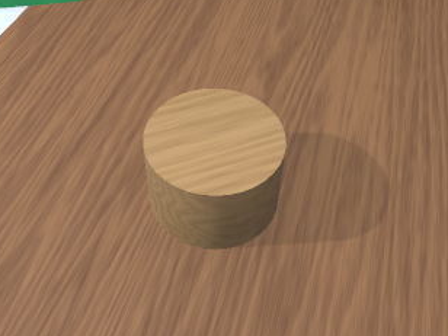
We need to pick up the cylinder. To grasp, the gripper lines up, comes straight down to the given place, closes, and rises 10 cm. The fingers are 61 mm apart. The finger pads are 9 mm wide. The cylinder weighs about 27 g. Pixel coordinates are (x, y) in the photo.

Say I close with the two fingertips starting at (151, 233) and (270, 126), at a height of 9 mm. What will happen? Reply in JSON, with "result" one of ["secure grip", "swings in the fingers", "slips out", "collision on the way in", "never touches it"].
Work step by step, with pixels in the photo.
Way in: clear.
The fingers overlap it by 20 mm from their tips.
Width at the pads: 43 mm
Once gripped, the pads press on it head-on.
Weight: about 27 g
Center of mass: (213, 165), 0 mm horizontally from the middle of where it's gripped
The pads can hold that.
Answer: {"result": "secure grip"}
